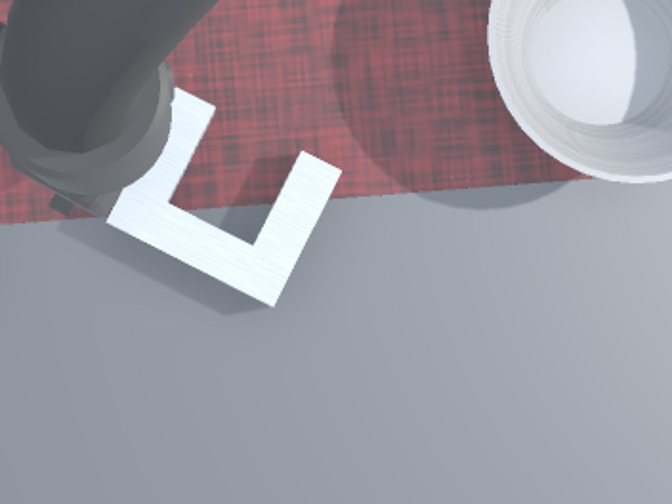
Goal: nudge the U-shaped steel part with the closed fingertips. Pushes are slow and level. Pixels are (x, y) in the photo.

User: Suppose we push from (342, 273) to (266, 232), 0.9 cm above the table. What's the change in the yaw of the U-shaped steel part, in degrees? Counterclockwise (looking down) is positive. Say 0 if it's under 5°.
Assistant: 0
